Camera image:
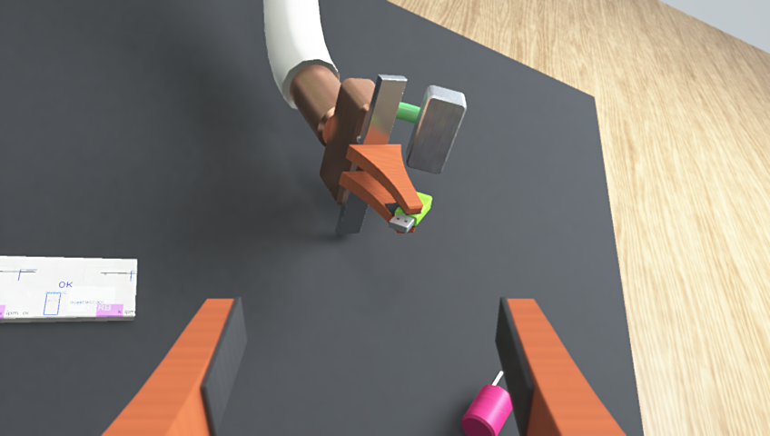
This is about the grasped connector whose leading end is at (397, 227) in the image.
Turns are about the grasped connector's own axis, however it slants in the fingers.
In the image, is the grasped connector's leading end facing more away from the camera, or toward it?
Toward
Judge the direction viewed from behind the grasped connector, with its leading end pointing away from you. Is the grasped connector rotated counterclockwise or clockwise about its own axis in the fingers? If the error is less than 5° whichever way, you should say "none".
Clockwise
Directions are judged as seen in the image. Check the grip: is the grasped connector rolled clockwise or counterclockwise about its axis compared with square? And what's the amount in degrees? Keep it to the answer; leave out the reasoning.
Counterclockwise, 9.6°
